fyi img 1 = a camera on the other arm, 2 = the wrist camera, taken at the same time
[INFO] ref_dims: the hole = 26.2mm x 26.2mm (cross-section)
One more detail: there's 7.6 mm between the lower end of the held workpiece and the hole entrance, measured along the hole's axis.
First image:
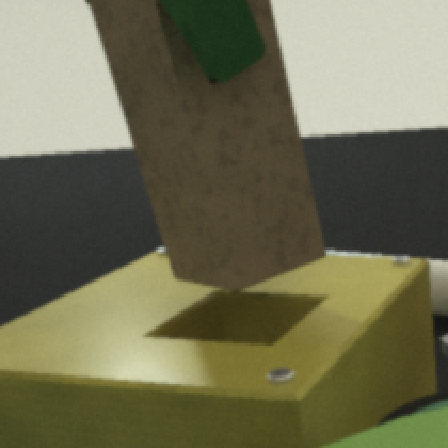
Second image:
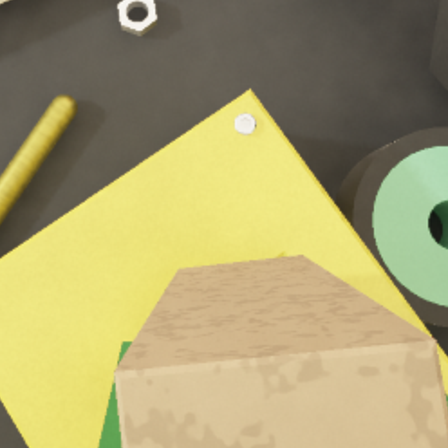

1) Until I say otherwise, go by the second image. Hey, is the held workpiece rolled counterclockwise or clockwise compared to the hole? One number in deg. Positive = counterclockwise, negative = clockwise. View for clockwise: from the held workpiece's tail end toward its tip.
-27.4

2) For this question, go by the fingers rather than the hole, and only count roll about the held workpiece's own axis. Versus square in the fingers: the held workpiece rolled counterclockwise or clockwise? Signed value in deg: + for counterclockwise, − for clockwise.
4.2

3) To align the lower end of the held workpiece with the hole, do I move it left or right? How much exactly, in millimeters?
right, 4.5 mm

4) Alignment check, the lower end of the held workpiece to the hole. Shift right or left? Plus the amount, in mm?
right, 4.5 mm

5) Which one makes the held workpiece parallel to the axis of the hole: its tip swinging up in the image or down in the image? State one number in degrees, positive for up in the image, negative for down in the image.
-4.0

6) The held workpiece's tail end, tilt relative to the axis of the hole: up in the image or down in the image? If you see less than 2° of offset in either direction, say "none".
down

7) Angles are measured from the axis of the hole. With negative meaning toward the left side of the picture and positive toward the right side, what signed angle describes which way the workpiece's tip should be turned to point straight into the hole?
-4.2°

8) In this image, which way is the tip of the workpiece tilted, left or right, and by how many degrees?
Right, 4.2 degrees

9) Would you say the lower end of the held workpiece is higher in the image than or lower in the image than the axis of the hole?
higher

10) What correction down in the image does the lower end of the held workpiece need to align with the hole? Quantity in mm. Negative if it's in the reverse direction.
6.0
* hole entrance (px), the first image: [240, 315]
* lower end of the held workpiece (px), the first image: [251, 268]
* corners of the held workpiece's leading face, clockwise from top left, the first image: [177, 279], [263, 249], [324, 257], [236, 292]
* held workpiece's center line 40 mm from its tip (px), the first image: [197, 66]
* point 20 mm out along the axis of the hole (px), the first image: [224, 219]
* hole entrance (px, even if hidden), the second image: [268, 353]
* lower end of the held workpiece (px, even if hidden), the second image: [248, 324]
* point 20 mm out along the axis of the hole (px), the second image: [285, 370]
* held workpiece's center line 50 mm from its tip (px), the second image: [265, 399]
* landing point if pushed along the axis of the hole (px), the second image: [244, 320]
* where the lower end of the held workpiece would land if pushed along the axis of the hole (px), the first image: [256, 302]

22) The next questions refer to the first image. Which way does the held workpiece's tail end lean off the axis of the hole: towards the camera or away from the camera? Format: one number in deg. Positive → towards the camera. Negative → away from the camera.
-2.0

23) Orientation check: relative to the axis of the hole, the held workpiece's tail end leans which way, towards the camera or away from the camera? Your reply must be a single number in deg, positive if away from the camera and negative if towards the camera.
2.0

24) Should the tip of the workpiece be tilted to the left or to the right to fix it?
The tip should be tilted to the left.

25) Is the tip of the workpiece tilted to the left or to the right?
The tip is tilted to the right.
